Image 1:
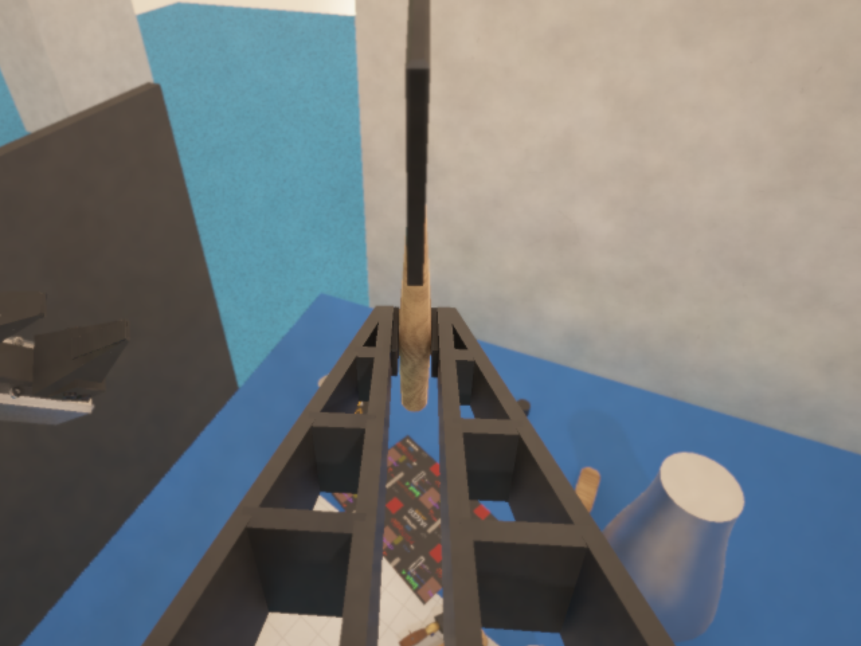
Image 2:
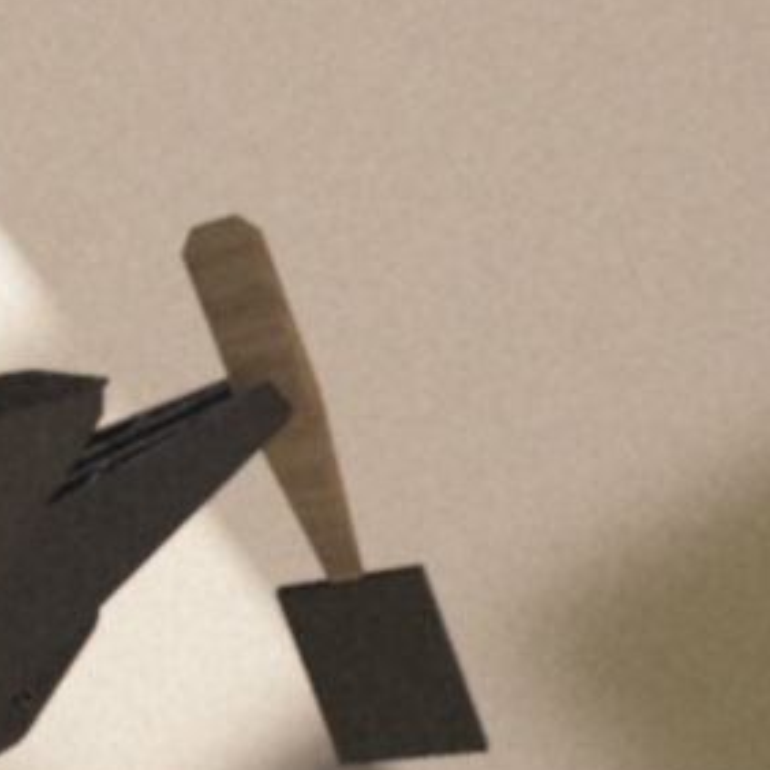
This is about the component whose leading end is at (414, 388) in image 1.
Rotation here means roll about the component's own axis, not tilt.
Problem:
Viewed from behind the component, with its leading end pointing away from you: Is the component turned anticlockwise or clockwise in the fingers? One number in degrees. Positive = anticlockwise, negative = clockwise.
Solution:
0

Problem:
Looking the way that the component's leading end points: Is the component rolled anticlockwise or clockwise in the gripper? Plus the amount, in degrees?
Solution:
0°
